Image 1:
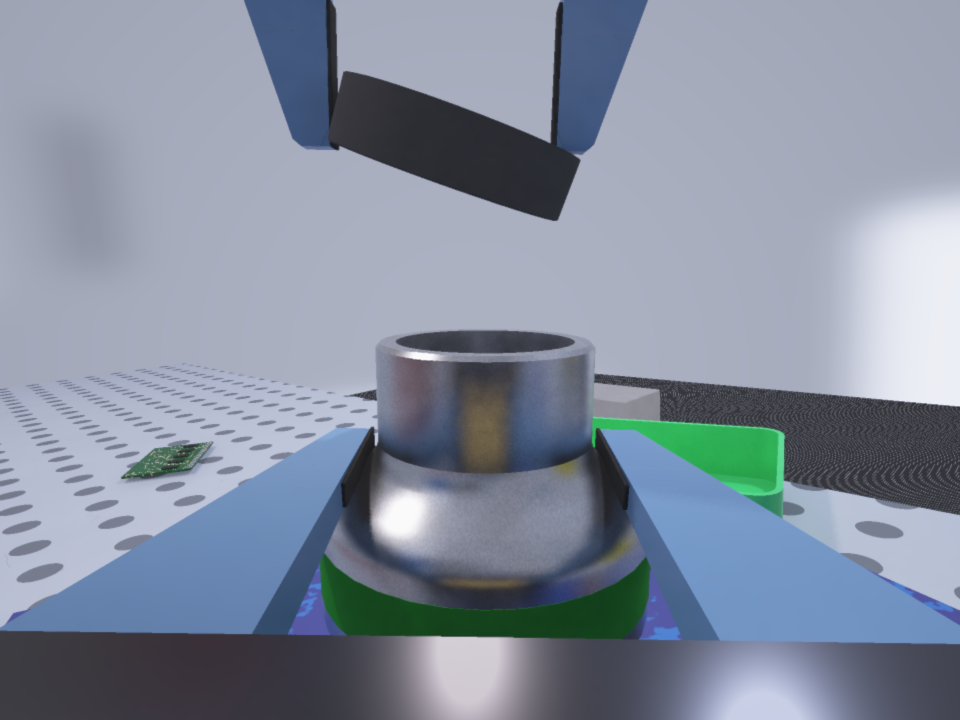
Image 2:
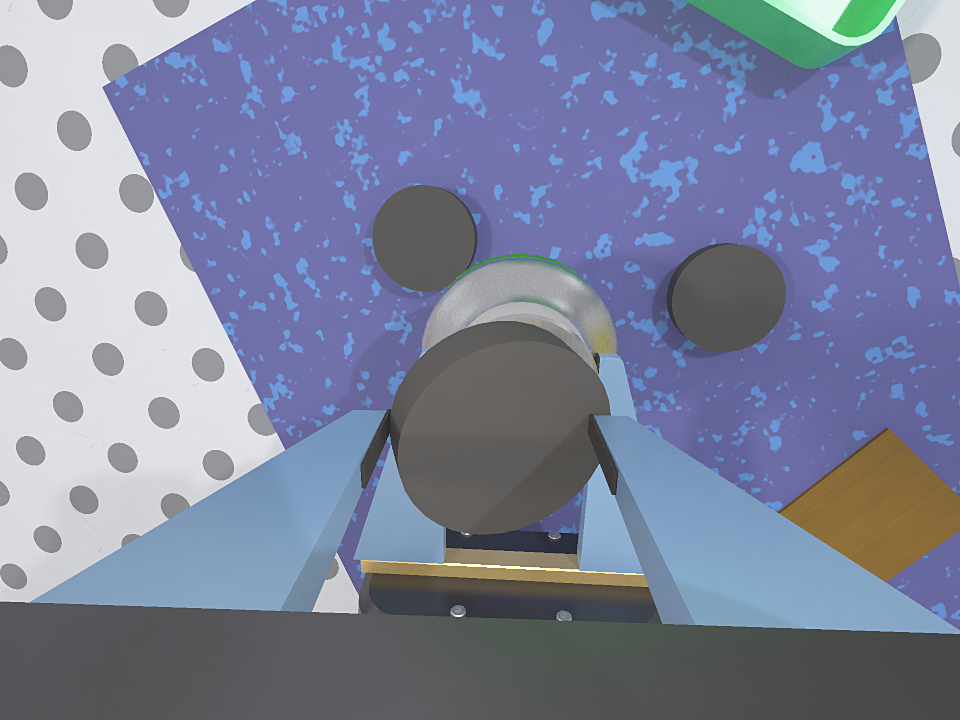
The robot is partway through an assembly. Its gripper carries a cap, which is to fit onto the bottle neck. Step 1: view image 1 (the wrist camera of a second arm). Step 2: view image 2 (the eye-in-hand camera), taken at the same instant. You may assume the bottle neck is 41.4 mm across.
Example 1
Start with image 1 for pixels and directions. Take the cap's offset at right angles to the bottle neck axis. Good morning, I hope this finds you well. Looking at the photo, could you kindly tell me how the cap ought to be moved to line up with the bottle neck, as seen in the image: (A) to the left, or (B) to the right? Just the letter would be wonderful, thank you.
B
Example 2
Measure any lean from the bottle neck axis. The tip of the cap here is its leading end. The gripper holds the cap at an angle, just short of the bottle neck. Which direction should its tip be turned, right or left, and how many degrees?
Right, 19 degrees
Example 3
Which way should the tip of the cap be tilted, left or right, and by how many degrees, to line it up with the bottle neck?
Right, 19 degrees
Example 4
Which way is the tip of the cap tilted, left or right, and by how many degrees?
Left, 19 degrees
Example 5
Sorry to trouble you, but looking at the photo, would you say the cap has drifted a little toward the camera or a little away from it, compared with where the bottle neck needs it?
away
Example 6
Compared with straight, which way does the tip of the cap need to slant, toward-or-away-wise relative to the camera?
Toward the camera
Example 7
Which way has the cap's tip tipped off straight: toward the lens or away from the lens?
Away from the lens, by 10°.
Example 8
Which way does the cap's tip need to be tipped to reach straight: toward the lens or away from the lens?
Toward the lens, by 10°.
